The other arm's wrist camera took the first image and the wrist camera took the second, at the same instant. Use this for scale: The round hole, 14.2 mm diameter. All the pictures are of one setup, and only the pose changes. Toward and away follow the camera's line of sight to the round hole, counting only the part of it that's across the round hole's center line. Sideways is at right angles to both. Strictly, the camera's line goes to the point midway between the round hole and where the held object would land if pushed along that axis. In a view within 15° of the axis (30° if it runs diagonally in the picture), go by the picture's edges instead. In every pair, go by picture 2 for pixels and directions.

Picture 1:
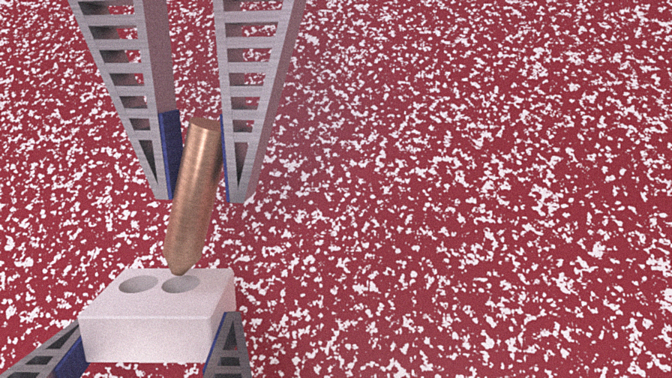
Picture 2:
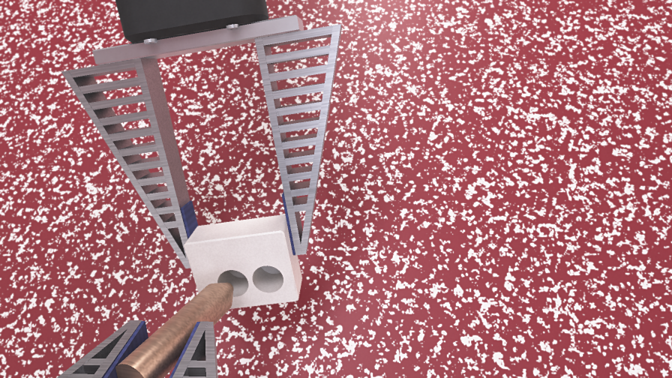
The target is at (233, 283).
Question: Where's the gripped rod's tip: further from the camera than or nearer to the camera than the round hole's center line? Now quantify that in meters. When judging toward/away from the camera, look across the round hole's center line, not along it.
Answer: nearer, 0.0015 m
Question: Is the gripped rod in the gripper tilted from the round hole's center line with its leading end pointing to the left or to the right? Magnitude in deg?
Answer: right, 16°
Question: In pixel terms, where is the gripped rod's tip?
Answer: (228, 287)
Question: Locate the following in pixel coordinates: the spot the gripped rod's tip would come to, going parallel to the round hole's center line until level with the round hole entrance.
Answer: (231, 280)

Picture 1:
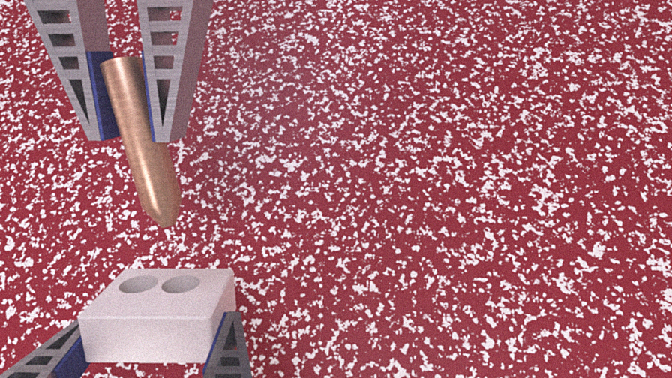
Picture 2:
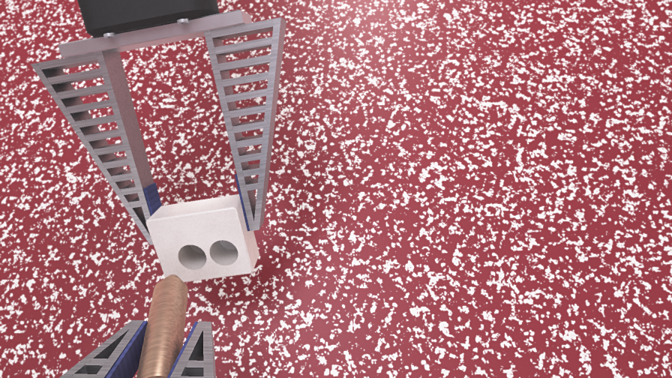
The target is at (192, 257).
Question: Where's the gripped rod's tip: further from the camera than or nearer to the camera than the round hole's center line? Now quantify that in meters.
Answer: nearer, 0.0029 m
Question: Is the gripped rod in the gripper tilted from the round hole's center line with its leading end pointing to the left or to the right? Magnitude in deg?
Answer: left, 16°
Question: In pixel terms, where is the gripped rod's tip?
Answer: (172, 278)
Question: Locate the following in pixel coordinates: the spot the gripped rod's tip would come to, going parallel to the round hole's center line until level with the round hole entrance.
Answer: (191, 251)

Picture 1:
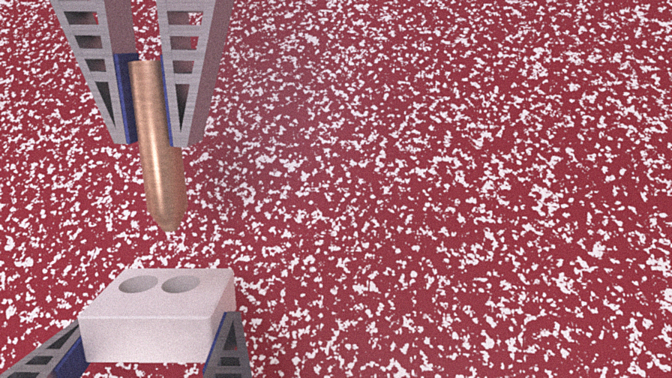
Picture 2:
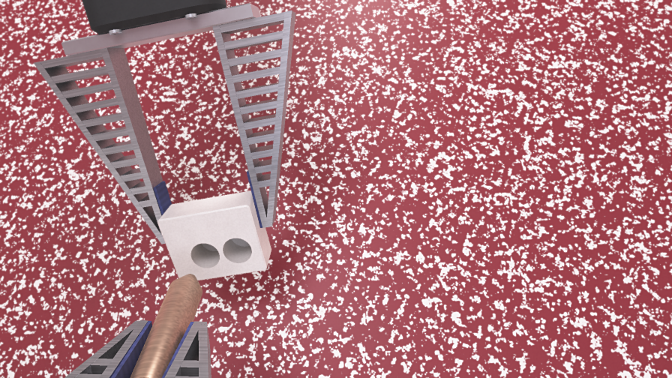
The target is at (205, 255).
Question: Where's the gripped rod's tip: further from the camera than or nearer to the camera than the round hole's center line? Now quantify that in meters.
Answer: nearer, 0.0023 m
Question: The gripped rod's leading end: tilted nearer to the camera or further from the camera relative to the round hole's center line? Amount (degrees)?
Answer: nearer, 2°
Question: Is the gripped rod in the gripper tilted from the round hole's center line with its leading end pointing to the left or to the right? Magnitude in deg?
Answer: left, 5°
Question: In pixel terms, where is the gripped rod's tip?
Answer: (190, 278)
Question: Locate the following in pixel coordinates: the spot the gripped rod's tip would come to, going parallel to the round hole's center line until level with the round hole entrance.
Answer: (204, 251)

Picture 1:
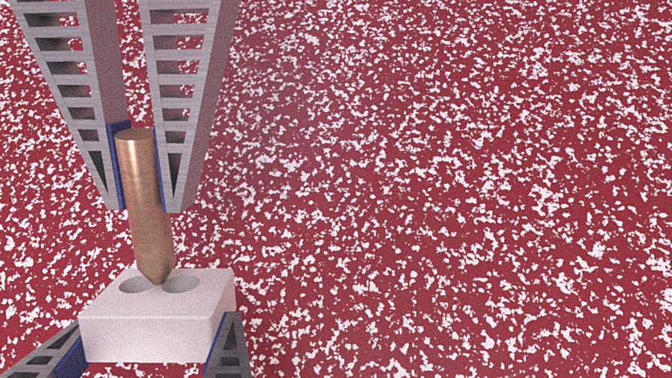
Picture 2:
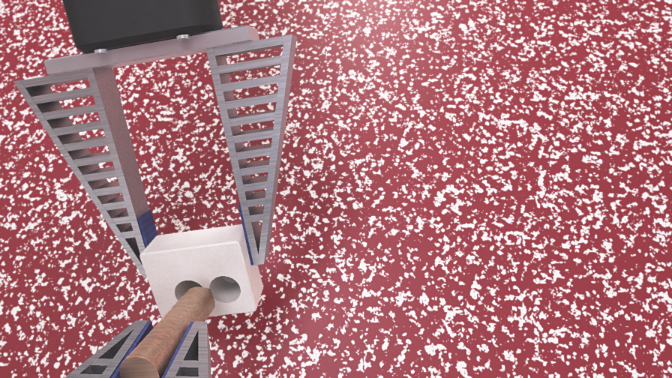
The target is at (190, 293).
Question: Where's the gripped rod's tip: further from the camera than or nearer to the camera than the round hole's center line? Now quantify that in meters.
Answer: nearer, 0.0052 m
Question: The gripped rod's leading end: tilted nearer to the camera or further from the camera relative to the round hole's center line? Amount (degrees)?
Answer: further, 5°
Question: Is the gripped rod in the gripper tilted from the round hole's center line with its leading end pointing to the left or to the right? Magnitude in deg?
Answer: right, 7°
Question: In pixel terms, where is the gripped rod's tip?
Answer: (206, 292)
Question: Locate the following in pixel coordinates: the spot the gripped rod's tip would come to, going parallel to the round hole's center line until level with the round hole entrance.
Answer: (207, 291)

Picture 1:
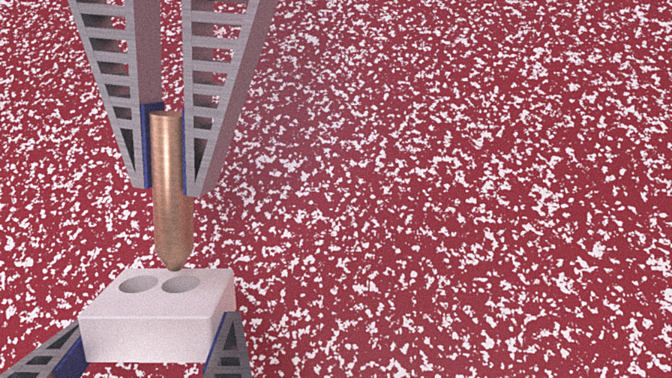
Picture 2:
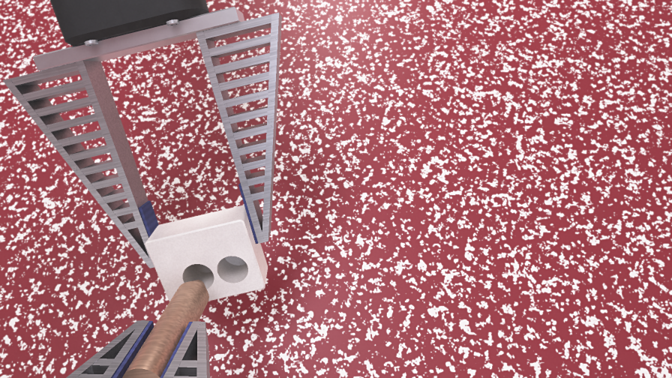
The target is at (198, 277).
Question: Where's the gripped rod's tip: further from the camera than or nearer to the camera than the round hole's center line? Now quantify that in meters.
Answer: nearer, 0.0009 m
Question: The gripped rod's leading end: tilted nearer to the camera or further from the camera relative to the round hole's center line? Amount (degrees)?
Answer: nearer, 3°
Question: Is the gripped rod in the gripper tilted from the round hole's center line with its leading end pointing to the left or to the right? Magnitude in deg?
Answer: right, 4°
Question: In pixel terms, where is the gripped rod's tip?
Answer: (199, 284)
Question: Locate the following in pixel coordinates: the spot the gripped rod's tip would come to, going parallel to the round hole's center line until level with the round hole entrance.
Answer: (202, 277)

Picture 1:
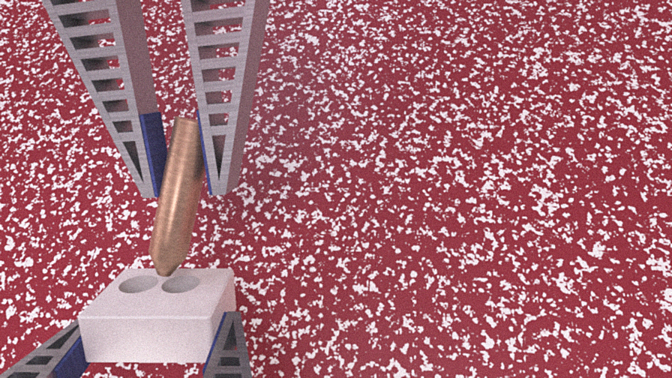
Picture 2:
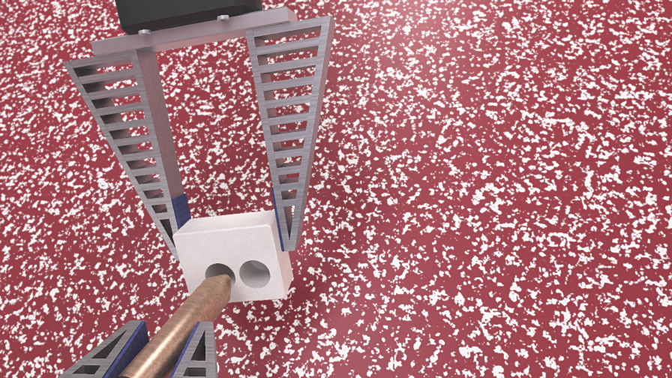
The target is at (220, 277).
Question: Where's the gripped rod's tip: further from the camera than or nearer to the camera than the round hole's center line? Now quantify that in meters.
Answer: nearer, 0.0049 m
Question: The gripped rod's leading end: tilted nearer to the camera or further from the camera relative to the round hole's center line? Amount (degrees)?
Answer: nearer, 16°
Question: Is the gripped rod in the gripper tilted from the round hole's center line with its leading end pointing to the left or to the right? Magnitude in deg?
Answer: right, 5°
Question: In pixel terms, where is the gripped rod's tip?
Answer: (226, 278)
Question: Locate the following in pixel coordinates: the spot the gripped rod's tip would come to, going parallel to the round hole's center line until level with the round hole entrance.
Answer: (230, 272)
